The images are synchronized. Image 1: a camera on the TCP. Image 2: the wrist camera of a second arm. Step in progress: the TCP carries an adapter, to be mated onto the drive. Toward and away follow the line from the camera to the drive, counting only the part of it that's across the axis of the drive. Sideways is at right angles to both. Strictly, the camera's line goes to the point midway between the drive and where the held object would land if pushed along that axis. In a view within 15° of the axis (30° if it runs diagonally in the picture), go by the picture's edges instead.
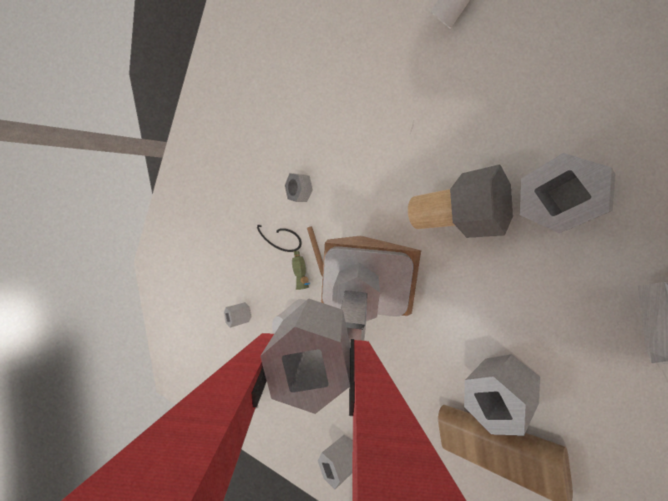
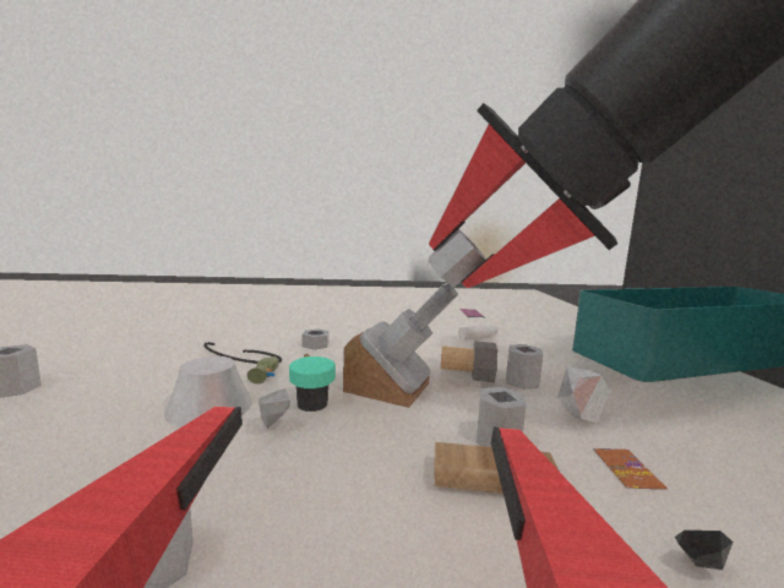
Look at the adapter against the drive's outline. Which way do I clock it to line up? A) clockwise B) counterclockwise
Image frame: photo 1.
A

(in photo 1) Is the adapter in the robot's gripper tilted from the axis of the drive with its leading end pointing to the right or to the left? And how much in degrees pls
left, 3°

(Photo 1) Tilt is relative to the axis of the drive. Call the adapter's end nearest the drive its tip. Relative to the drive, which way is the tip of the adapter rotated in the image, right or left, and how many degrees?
Left, 3 degrees

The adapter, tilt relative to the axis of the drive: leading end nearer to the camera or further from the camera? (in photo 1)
further

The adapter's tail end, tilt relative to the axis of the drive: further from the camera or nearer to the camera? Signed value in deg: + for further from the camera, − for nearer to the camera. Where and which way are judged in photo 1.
-7

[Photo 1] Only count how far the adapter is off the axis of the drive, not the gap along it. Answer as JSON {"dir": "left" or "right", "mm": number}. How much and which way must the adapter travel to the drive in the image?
{"dir": "right", "mm": 14.6}

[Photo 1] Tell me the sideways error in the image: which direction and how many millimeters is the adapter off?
Left, 14.6 mm
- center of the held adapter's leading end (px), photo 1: (316,331)
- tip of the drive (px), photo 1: (349,337)
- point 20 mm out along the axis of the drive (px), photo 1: (345,367)
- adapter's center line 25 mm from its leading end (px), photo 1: (307,363)
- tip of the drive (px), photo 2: (451,288)
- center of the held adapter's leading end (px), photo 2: (440,271)
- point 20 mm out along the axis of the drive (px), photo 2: (471,269)
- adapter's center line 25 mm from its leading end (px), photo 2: (467,248)
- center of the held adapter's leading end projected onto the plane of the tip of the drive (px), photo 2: (438,274)
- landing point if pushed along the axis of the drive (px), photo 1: (317,328)

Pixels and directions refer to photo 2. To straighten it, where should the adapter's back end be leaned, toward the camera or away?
It should be leaned toward the camera.

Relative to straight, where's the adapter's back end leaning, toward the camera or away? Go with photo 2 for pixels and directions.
It's leaning away from the camera.

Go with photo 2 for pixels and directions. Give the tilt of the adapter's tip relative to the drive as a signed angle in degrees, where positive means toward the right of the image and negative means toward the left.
-5°

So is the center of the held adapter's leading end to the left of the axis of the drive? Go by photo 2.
yes

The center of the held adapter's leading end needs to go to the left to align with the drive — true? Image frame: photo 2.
no
